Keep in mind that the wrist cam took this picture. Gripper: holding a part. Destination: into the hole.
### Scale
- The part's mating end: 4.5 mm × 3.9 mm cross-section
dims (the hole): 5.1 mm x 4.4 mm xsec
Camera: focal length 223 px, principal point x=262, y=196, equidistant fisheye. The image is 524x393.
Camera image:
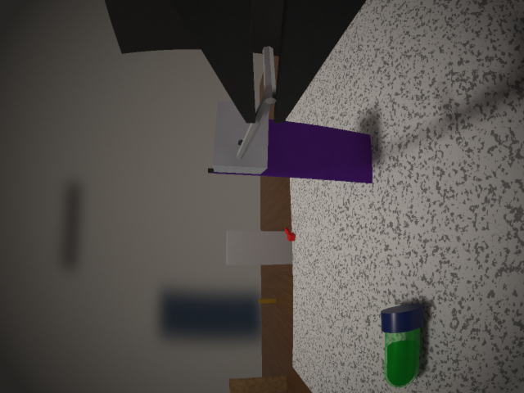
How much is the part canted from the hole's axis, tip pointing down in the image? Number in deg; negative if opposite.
6.1
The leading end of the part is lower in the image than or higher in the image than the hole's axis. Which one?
Lower
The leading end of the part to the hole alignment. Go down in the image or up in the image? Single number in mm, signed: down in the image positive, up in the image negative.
-11.0
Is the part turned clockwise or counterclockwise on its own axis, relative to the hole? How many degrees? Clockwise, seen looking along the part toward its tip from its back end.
Hard to tell from this view: somewhere between 13.0 degrees clockwise and 25.0 degrees counterclockwise. I'd look again from closer, or from another side.
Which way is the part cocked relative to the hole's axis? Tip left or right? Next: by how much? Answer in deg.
Left, 4.4 degrees
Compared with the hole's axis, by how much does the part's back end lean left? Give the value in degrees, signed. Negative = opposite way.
-4.4
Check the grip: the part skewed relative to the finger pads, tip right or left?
Left
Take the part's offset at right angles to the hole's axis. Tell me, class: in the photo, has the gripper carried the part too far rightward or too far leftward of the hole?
It has carried it too far leftward.
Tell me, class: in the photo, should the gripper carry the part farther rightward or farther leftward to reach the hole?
It should carry it farther rightward.
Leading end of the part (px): x=239, y=156
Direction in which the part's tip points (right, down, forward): [-0.25, 0.15, 0.96]
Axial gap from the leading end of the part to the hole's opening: 4.9 mm
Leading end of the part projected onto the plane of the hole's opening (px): x=239, y=158
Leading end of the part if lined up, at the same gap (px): x=242, y=140
